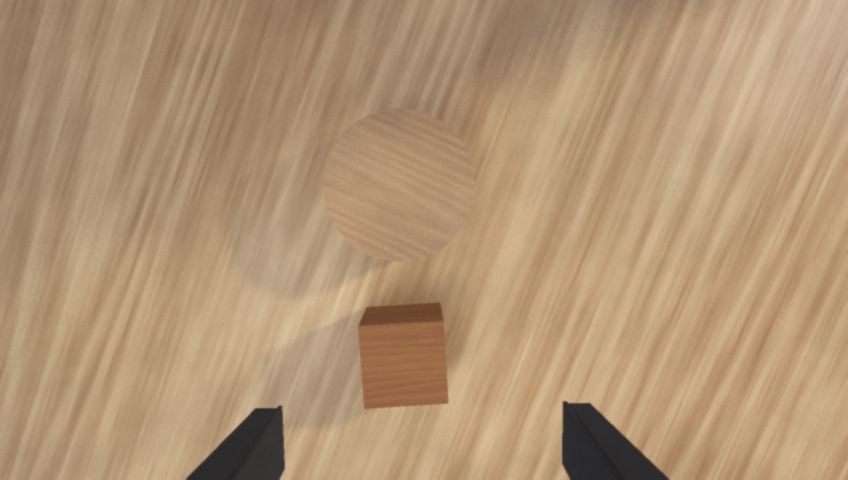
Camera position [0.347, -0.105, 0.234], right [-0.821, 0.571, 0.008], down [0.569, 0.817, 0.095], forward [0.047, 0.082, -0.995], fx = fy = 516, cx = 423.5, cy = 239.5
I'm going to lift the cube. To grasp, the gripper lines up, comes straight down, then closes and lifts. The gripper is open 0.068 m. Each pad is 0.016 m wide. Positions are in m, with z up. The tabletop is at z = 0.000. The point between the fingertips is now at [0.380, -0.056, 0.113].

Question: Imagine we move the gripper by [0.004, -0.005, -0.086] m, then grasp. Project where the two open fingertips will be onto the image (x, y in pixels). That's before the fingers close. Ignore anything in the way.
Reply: [322, 333] and [488, 330]

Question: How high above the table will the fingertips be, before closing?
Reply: 0.027 m

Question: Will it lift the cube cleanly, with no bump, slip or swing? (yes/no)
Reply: yes

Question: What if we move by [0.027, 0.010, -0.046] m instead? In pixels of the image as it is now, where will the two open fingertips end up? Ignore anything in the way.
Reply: [272, 440] and [474, 436]

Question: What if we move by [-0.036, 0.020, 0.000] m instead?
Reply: [450, 420] and [728, 415]

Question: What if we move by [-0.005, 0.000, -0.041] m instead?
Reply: [330, 367] and [541, 364]

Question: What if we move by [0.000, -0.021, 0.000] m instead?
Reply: [232, 368] and [514, 364]

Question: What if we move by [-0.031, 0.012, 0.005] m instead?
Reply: [416, 412] and [706, 407]
